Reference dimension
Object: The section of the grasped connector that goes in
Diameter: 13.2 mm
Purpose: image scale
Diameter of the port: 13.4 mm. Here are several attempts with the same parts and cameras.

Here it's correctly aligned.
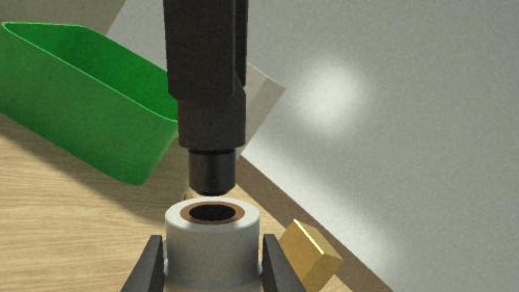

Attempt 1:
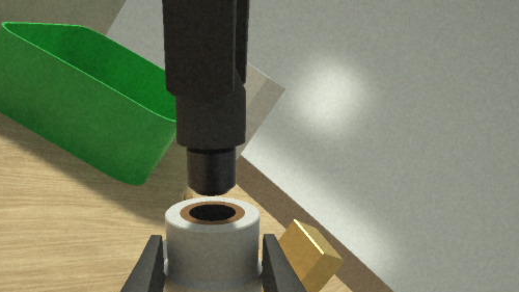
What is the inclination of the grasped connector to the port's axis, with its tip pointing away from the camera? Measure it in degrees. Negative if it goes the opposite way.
0.8
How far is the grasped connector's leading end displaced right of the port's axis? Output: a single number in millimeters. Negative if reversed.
-0.1
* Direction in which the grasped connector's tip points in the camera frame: [0.00, 0.88, 0.48]
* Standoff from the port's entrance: 7.5 mm

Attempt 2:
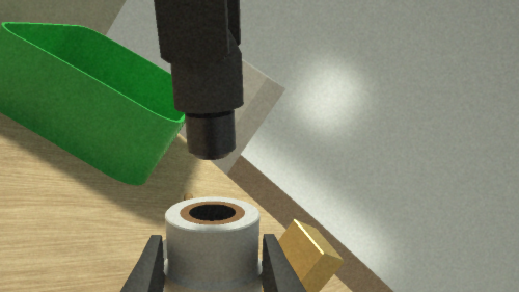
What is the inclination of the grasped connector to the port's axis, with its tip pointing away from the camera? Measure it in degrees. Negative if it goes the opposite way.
5.7
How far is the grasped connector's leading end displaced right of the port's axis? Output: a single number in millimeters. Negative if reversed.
0.1
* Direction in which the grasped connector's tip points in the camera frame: [0.05, 0.83, 0.55]
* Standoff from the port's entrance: 17.1 mm

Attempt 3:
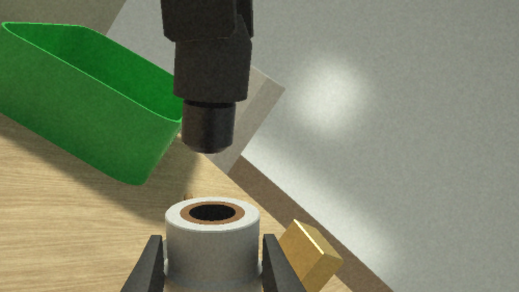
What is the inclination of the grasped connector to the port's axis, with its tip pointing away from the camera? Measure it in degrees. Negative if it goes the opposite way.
5.2
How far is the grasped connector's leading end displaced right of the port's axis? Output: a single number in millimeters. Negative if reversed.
-1.5
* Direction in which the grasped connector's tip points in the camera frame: [-0.08, 0.84, 0.54]
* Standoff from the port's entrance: 20.6 mm

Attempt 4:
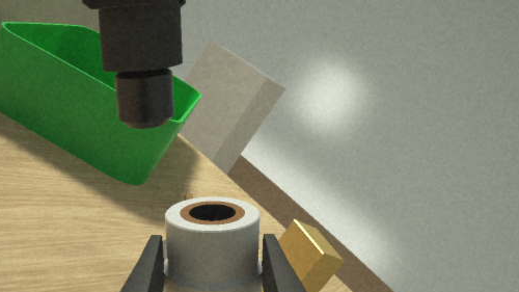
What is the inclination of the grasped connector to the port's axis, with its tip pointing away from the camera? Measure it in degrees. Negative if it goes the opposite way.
5.0
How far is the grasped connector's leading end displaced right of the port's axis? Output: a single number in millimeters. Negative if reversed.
-16.2
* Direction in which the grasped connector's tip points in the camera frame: [0.01, 0.84, 0.54]
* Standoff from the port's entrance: 28.7 mm

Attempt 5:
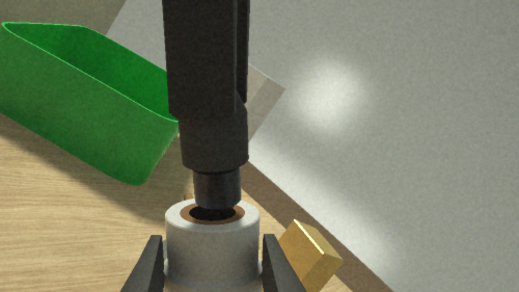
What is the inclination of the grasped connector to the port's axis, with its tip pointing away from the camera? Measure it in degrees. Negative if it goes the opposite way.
6.8
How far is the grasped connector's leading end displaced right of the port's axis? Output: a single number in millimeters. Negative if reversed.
1.8
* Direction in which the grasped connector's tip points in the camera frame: [0.05, 0.82, 0.57]
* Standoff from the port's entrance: 2.2 mm

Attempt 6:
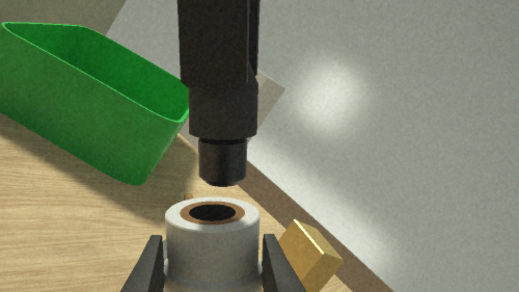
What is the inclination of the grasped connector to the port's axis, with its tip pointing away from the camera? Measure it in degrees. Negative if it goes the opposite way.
0.8
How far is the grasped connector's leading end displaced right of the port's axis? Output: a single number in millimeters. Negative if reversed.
2.9
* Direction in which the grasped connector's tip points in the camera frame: [-0.01, 0.88, 0.48]
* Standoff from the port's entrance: 9.4 mm
